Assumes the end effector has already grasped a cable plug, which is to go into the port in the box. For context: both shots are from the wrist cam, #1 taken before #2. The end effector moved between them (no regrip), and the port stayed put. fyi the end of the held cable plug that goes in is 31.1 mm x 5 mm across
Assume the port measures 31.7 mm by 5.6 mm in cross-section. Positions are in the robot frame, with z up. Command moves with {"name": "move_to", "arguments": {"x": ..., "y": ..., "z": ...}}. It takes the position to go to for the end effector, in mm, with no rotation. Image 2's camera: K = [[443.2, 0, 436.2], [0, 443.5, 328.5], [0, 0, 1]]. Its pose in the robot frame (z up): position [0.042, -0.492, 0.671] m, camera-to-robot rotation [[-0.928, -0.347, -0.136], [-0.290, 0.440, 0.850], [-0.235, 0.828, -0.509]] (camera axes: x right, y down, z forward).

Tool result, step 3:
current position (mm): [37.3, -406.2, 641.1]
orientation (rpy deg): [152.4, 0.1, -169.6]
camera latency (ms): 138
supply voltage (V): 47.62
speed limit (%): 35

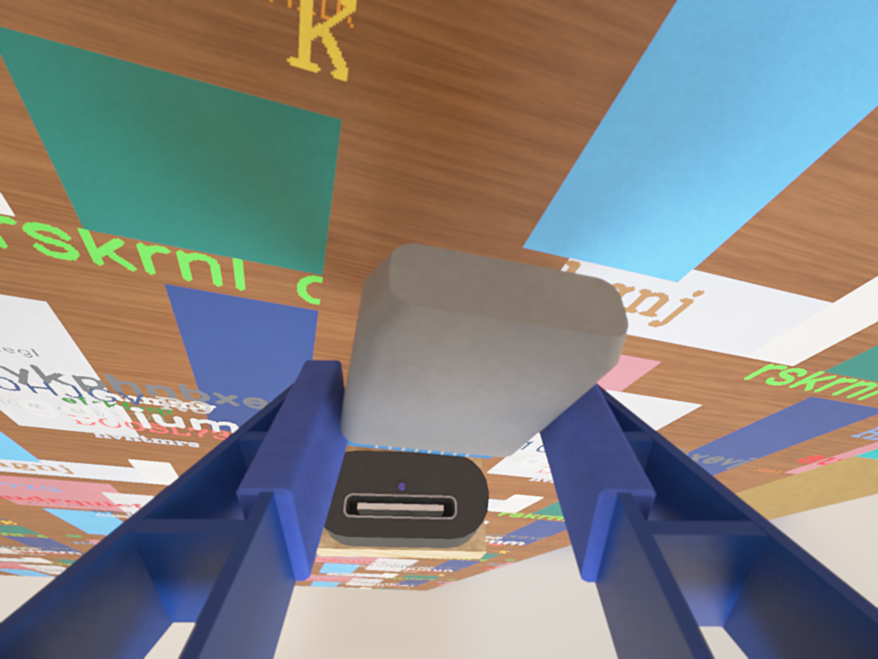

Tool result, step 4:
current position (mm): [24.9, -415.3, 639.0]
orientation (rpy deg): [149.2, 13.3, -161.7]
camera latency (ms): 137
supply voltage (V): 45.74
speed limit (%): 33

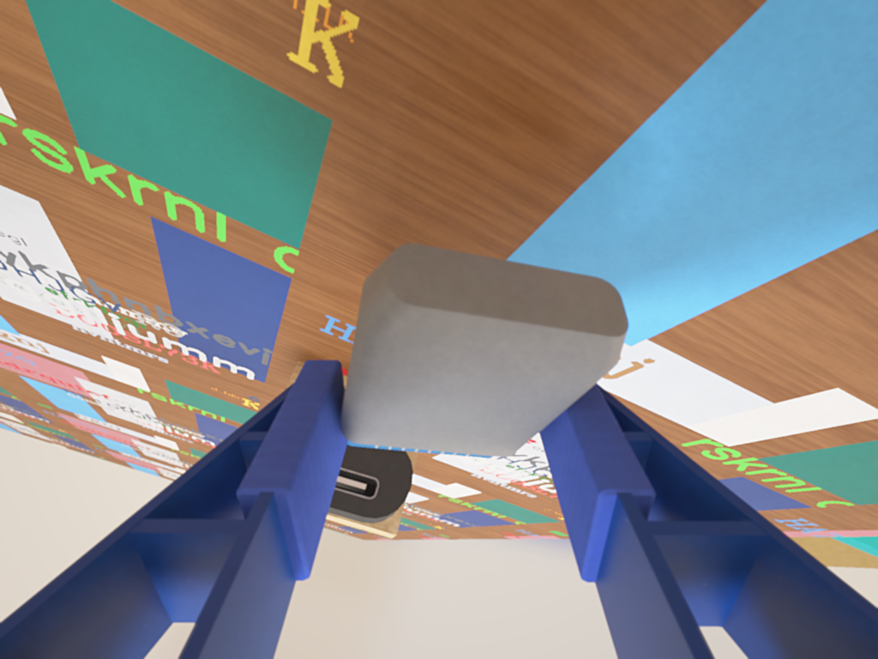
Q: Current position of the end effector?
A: [24.9, -415.3, 639.0]
